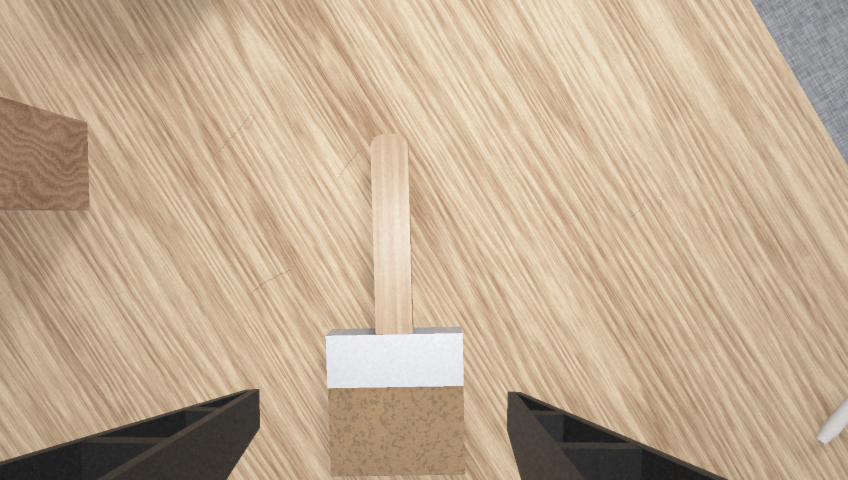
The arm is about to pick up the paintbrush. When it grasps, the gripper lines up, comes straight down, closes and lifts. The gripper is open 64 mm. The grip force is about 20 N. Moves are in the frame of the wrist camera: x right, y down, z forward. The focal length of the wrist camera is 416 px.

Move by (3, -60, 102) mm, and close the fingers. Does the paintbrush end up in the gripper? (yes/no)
yes

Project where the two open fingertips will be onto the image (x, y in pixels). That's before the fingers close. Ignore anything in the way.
(345, 207) and (473, 208)

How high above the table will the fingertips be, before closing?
4 mm
